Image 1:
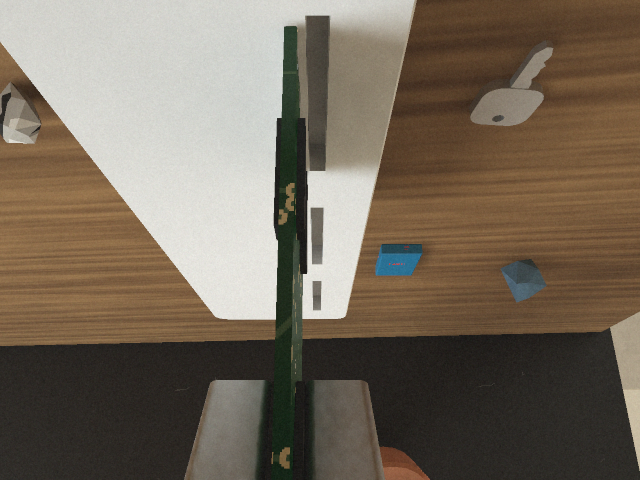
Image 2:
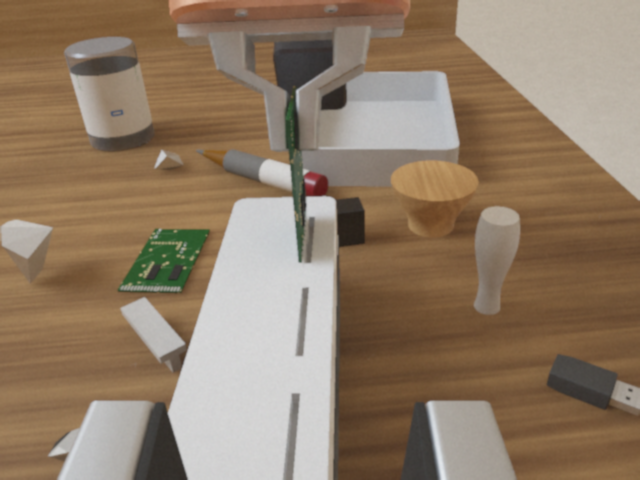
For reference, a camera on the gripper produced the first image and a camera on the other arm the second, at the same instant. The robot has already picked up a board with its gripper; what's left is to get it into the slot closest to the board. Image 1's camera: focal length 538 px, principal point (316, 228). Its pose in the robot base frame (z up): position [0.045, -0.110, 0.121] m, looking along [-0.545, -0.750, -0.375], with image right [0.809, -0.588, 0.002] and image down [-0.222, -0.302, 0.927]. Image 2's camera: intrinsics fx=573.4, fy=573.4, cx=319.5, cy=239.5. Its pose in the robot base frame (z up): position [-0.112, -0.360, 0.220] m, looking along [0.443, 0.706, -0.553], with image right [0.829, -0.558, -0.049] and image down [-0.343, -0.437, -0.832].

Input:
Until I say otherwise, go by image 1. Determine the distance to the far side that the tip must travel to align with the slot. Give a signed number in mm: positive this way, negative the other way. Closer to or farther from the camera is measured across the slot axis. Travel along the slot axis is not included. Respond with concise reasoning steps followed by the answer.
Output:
Image 1: tip at (296, 113), slot at (317, 110)
Image 2: tip at (302, 239), slot at (310, 238)
Let g be the gap along the axis, d the offset away from image 1's camera, and s the offset to the right in image 1
s ≈ -3.3 mm
In image 1 it looks 0.5 mm out along the axis: 0.82 g + 0.57 d + 0.01 s = 0.5
In image 2 it looks -0.1 mm out along the axis: 0.84 g - 0.55 d - 0.06 s = -0.1
Solving: g = 0.1 mm, d = 0.7 mm
=> -0.7

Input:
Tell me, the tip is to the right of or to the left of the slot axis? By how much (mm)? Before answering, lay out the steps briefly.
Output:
Tip at (296, 113), slot at (317, 110)
Gap along the axis ≈ 0.2 mm
Pushed straight in, it lands at (296, 112)
Its miss has a component of 21.3 px left
Scale that way ≈ 6.41 px/mm
Offset = 21.3 / 6.41 = 3.3 mm
=> 3.3 mm left
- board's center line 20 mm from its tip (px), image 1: (294, 232)
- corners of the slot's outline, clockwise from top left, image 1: (305, 15), (330, 15), (325, 170), (309, 170)
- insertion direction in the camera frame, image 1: [0.00, -0.93, 0.37]
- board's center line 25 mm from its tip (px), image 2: (299, 192)
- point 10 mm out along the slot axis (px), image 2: (308, 220)
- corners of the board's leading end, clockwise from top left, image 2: (303, 217), (306, 217), (301, 263), (298, 263)
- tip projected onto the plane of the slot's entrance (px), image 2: (302, 239)

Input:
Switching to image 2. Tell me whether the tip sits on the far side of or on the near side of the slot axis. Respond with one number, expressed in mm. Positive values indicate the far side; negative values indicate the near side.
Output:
-0.4

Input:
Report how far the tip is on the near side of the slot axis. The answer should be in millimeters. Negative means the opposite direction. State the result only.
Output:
+0.4
